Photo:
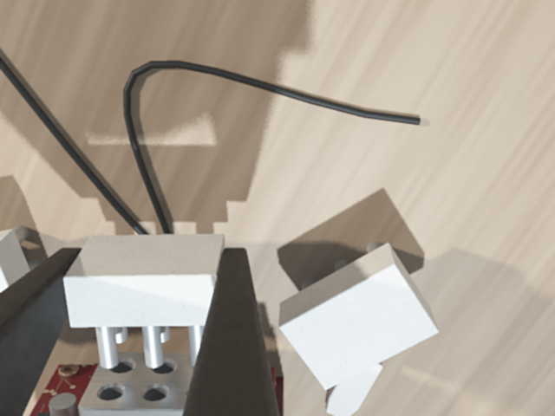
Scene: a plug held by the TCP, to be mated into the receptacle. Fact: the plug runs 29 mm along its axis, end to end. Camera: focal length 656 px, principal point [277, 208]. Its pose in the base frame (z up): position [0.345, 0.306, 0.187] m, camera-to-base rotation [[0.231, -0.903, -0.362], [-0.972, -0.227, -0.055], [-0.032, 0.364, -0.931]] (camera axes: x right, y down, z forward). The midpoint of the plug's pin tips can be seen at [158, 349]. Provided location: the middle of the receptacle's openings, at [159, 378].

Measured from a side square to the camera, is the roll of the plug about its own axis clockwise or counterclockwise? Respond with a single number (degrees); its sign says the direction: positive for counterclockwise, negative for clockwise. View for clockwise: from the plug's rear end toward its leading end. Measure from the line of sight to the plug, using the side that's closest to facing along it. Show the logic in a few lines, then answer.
Across its leading end, its midline runs from [108, 350] to [208, 349]
Square to the camera, that would run from [107, 356] to [208, 343]
So it's rolled about 13° clockwise
So: -13
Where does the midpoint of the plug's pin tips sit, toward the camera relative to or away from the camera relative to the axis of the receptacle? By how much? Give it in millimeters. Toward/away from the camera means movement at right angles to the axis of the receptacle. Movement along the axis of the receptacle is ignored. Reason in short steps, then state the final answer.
Leading end at [158, 349], receptacle at [159, 378]
Gap along the axis ≈ 8.5 mm
Pushed straight in, it lands at [160, 375]
Its miss has a component of 2.9 px away from the camera
Scale that way ≈ 2.13 px/mm
Offset = 2.9 / 2.13 = 1.4 mm
So: Away, 1.4 mm
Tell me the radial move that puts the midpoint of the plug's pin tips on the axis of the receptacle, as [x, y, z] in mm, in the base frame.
[0.0, 0.0, 1.4]
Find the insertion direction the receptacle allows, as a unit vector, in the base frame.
[-0.97, -0.24, 0.00]
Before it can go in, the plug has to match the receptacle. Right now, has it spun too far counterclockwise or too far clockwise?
counterclockwise
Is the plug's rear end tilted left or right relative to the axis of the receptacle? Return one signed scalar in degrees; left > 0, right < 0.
0
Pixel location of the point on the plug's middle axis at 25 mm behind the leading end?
[150, 268]
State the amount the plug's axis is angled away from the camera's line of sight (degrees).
57°
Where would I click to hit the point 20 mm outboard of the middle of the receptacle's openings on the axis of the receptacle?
[154, 316]
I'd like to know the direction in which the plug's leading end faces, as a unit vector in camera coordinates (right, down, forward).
[0.01, 0.93, 0.36]
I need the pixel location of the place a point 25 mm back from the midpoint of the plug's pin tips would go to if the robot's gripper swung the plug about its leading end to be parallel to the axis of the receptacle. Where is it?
[151, 268]
